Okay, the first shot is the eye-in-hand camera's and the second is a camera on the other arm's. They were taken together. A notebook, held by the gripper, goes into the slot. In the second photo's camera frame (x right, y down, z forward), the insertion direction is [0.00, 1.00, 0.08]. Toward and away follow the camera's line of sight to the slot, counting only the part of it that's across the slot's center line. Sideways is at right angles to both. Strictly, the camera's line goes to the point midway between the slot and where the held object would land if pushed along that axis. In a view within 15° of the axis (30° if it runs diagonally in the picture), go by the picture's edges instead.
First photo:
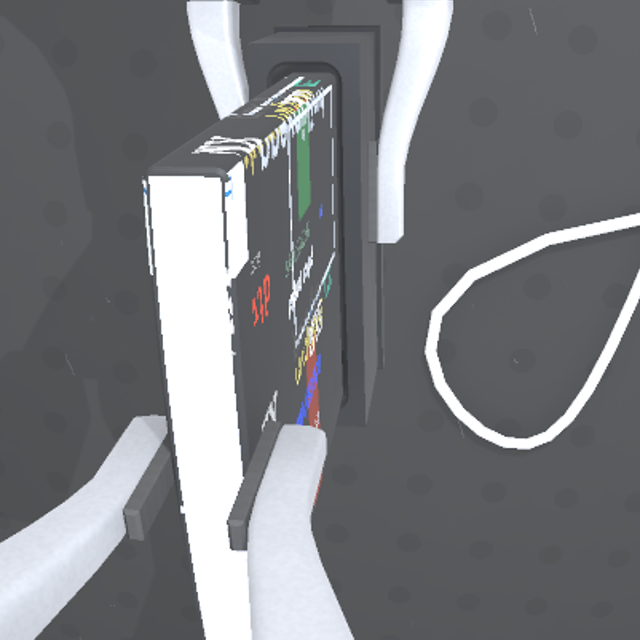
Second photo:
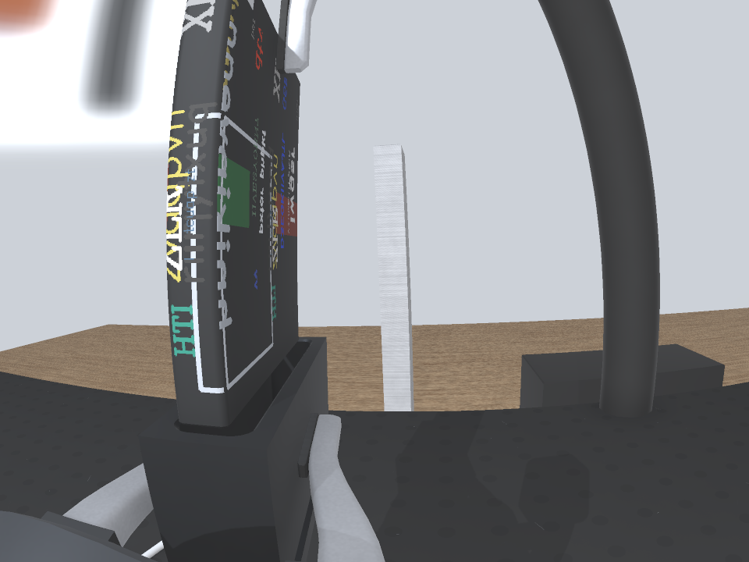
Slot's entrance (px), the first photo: (307, 247)
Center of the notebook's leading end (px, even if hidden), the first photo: (315, 244)
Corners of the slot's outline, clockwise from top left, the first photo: (269, 65), (338, 65), (345, 409), (284, 406)
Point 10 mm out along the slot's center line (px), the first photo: (300, 261)
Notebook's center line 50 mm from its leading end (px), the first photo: (272, 333)
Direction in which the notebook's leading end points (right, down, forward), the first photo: [0.02, -0.19, 0.98]
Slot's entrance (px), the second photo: (263, 370)
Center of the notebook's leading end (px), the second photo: (255, 370)
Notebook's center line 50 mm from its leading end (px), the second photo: (252, 182)
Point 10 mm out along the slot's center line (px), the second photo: (261, 334)
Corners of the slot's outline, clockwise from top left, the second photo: (171, 428), (271, 338), (312, 339), (247, 435)
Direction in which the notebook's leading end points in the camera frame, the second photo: [0.00, 1.00, 0.08]
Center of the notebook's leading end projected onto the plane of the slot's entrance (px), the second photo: (255, 371)
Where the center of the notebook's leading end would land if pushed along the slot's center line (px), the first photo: (315, 244)

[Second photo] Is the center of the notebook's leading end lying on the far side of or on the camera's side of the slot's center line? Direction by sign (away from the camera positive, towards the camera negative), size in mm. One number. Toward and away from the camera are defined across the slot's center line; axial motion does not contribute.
-0.2

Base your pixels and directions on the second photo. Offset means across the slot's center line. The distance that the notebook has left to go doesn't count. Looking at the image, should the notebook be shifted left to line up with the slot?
No

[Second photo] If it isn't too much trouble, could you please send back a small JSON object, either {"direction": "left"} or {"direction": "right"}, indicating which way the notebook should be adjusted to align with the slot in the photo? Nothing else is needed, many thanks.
{"direction": "right"}

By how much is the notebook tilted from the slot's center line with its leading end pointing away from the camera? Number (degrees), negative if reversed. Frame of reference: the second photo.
0

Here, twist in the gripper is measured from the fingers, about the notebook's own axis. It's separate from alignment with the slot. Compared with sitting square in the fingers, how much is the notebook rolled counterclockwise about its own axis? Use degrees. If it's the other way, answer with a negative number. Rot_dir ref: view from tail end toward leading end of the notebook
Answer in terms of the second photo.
0

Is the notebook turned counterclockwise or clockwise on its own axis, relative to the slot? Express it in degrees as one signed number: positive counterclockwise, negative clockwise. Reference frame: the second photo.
0

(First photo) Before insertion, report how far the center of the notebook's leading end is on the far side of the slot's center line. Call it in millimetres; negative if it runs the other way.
-1.5

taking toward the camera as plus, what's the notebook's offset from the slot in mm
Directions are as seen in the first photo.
+1.5 mm

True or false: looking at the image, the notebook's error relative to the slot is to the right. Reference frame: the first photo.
True

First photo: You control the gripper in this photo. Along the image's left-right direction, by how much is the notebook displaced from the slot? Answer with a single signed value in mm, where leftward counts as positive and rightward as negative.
-1.3 mm
